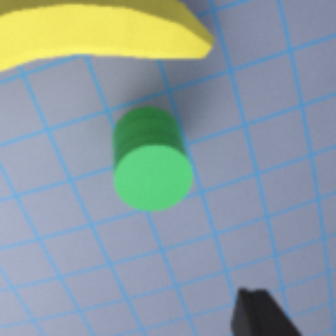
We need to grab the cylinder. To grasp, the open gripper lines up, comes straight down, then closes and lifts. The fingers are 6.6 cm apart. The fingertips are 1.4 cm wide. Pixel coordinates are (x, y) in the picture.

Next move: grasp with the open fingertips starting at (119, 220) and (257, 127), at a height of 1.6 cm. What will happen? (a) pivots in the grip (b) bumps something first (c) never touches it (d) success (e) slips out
e
